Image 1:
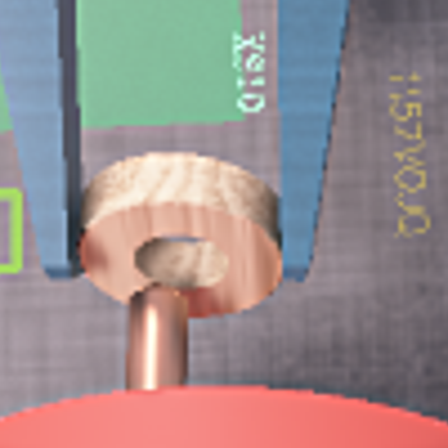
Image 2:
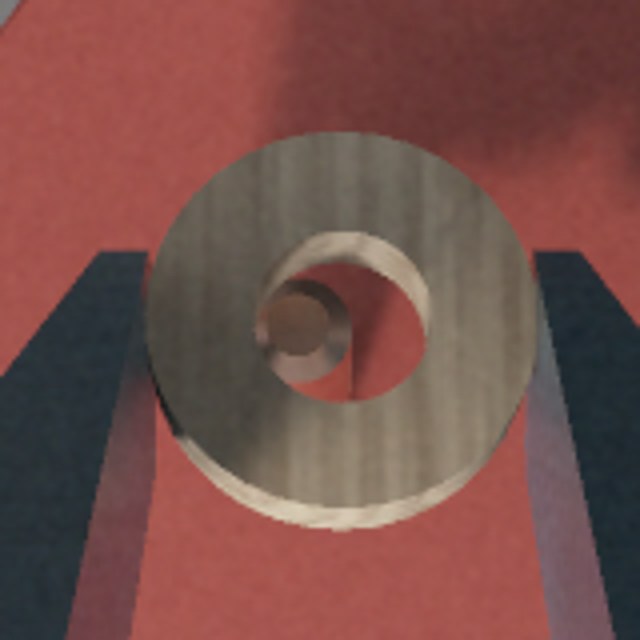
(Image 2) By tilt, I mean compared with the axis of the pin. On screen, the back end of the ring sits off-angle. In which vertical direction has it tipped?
Up
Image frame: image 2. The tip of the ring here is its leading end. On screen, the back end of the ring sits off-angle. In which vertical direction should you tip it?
Down
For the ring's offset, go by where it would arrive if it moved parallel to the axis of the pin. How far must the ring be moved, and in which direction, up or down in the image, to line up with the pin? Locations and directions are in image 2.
1.9 mm up
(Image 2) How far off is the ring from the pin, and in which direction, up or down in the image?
1.9 mm down
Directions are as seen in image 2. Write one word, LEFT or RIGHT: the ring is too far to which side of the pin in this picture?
RIGHT
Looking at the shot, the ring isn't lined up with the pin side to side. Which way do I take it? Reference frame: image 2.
Left
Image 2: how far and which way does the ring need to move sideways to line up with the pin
2.7 mm left
